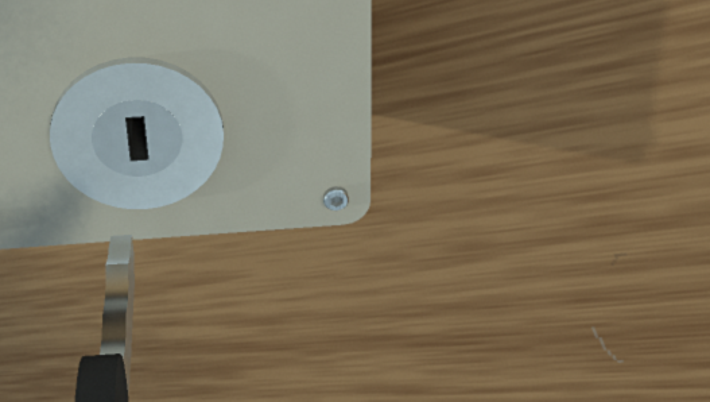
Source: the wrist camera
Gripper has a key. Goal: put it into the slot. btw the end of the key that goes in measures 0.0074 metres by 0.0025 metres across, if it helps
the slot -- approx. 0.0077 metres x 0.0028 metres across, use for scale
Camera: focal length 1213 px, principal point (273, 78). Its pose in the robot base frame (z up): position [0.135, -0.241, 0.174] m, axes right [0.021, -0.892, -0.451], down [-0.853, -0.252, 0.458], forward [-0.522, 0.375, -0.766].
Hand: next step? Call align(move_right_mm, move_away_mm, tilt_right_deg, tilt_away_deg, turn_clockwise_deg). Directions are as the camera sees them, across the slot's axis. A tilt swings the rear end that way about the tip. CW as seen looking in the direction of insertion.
align(1.2, 7.6, 0, 1, -1)
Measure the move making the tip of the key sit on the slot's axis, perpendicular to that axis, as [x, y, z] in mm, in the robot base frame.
[-7.7, -0.6, 0.0]
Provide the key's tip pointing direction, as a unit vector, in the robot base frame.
[-0.05, 0.51, -0.86]
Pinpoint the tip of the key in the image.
(122, 242)
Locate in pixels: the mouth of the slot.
(137, 138)
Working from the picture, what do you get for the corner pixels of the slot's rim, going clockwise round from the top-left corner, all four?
(125, 117), (144, 115), (149, 159), (130, 161)
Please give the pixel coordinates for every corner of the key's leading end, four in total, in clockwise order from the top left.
(110, 235), (132, 234), (133, 249), (112, 250)
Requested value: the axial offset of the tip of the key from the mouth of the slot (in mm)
35.2 mm
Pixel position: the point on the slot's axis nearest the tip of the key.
(129, 292)
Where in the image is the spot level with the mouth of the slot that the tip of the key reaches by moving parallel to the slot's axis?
(131, 94)
